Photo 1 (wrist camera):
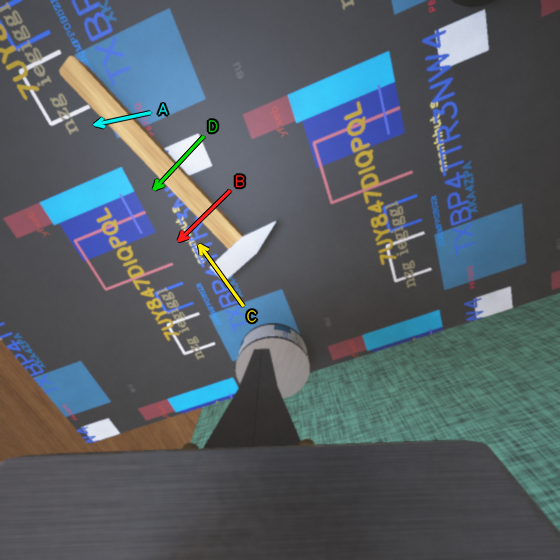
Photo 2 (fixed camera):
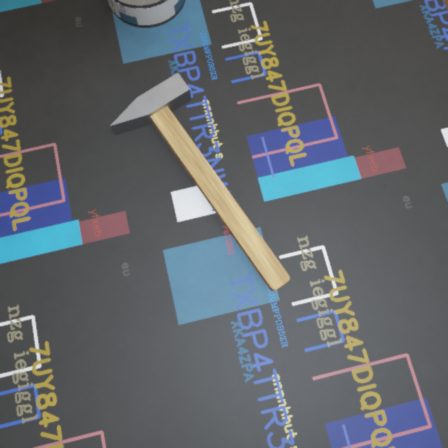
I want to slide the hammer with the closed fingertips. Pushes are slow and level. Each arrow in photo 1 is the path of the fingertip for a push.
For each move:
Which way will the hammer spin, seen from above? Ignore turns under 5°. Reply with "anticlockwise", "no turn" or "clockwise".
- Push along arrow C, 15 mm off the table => clockwise
